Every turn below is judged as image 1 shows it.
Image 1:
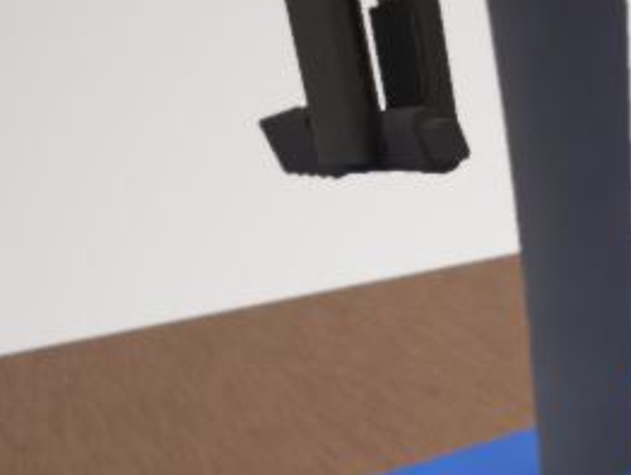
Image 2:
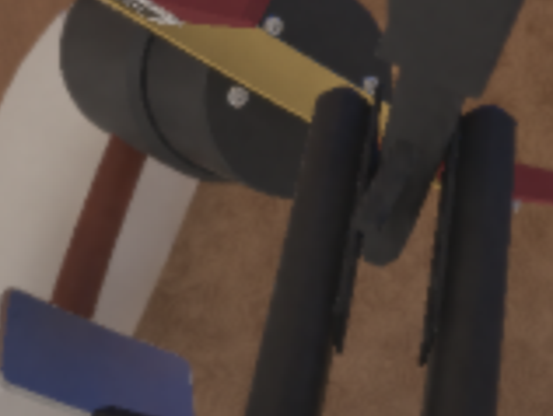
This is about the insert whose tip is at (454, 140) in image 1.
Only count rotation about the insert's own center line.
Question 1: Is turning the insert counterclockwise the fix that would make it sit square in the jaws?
No
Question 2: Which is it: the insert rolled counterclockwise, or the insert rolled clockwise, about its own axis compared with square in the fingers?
Counterclockwise
